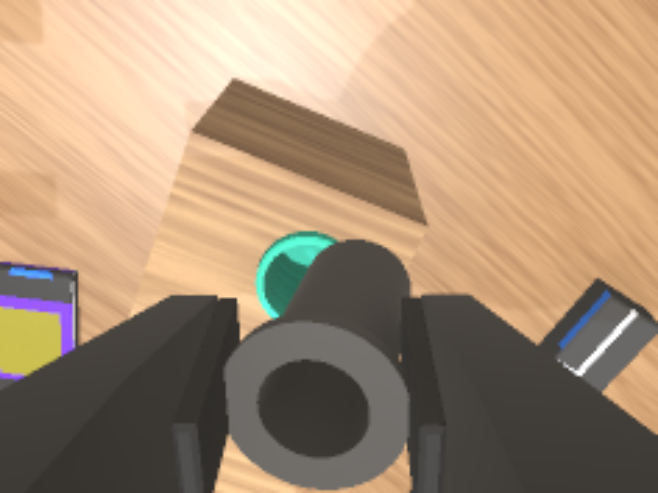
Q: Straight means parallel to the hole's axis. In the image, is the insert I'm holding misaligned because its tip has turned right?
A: Yes
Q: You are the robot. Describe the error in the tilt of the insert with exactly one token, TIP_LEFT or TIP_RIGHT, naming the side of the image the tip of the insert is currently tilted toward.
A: TIP_RIGHT
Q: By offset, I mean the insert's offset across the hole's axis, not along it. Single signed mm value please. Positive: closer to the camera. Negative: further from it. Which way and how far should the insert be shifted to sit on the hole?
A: -10.4
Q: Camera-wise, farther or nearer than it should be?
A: Nearer
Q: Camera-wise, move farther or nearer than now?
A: Farther
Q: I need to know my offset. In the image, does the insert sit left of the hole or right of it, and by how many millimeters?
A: Right of it, 7.2 mm
